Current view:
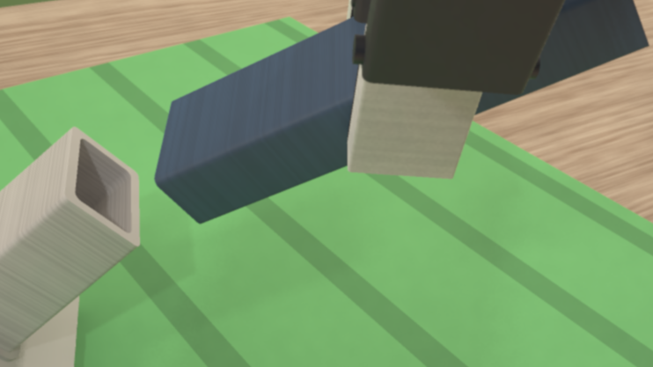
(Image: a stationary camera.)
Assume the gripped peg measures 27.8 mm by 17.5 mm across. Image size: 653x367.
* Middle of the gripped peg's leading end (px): (186, 160)
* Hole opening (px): (105, 184)
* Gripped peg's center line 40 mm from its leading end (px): (334, 97)
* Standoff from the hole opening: 26.9 mm
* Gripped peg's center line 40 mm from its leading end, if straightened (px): (315, 52)
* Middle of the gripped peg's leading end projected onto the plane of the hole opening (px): (105, 229)
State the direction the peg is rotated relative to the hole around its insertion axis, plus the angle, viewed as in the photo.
counterclockwise, 3°
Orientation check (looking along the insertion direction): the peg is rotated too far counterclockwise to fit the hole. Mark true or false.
True
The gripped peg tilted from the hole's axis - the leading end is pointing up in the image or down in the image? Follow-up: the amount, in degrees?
Up, 14 degrees
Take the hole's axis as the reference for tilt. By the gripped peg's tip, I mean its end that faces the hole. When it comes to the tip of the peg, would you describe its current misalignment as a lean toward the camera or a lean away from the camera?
Away
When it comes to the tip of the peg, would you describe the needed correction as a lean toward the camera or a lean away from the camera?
Toward
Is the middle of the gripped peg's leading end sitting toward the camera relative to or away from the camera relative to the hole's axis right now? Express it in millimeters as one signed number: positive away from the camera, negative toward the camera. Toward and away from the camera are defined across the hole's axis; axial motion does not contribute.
-16.6
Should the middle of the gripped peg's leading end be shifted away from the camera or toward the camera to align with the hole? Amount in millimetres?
Away, 16.6 mm
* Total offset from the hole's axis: 18.7 mm
